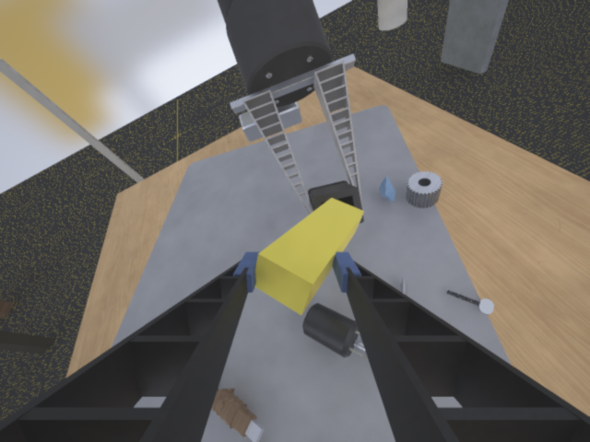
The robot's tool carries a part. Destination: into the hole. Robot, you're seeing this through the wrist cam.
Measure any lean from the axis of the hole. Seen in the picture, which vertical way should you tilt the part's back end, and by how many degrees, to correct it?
Up, 7°
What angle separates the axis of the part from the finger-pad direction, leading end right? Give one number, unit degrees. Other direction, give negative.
27
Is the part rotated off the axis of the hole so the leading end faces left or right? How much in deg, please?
right, 27 degrees
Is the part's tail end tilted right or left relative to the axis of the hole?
left
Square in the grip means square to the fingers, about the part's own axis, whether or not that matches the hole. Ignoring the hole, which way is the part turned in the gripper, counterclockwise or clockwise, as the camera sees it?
It's turned clockwise in the gripper.
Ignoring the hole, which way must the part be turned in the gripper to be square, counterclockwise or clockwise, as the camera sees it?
It must be turned counterclockwise in the gripper.
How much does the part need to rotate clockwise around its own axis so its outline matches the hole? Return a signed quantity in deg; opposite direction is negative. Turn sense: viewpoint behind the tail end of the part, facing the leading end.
-30
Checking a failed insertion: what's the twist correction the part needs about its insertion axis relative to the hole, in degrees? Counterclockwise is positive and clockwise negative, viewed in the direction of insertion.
30°
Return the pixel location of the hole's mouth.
(338, 210)
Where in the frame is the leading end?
(343, 215)
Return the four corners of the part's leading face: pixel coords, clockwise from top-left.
(331, 197), (364, 211), (355, 232), (324, 218)
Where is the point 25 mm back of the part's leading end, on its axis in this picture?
(331, 227)
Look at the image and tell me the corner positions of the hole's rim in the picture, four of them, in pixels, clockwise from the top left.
(320, 202), (352, 195), (356, 217), (325, 224)
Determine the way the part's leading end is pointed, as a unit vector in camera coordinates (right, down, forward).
[0.46, -0.34, 0.82]
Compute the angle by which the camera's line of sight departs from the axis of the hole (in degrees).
16 degrees
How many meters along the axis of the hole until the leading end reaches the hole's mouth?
Hard to tell from this far: roughly 0.009 to 0.028 m. A closer look would settle it.
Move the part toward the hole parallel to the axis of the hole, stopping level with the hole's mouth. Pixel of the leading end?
(338, 210)
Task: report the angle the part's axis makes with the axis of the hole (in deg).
28 degrees
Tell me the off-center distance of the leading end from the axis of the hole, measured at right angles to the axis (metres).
0.000 m
